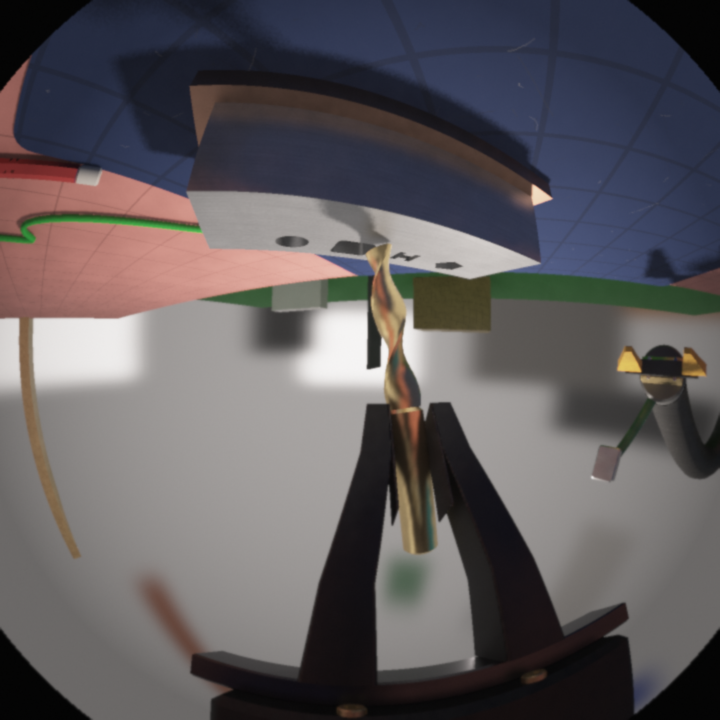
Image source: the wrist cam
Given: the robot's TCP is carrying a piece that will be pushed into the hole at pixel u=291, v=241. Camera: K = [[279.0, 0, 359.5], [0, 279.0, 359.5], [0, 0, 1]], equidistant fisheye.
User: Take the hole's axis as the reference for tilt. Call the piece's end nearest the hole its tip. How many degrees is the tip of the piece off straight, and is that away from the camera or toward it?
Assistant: 17°, away from the camera
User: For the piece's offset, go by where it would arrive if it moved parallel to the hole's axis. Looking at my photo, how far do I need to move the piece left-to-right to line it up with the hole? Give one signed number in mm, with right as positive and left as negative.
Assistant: -33.4 mm
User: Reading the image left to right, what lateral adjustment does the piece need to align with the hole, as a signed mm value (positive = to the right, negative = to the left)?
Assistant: -33.4 mm
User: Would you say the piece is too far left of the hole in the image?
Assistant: No
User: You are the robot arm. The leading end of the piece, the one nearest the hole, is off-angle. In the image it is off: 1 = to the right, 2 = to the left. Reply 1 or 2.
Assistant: 2
